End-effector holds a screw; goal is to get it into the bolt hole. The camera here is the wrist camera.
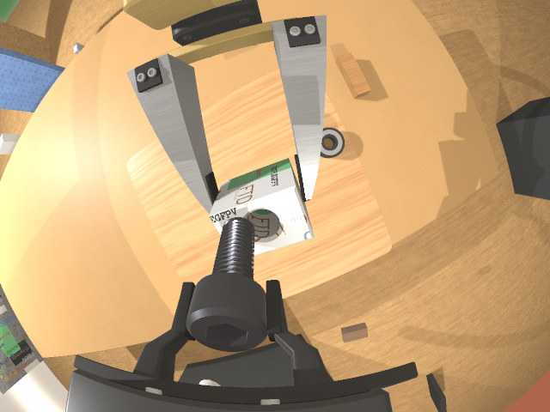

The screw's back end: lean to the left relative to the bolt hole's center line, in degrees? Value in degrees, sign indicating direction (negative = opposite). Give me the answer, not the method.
-1

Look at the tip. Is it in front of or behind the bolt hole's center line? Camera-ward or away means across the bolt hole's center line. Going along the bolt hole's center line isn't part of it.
behind

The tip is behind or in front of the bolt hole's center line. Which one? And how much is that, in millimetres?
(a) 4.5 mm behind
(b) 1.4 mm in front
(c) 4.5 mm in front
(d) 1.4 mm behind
a

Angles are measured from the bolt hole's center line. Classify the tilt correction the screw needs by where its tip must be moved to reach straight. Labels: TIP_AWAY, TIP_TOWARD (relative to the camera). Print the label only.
TIP_TOWARD
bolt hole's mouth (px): [262, 226]
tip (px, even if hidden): [238, 230]
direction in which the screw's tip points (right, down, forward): [-0.06, -0.45, 0.89]
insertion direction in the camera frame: [-0.04, -0.48, 0.87]
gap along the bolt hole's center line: 0.6 mm
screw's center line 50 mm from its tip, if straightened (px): [228, 296]
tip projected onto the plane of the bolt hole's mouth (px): [238, 229]
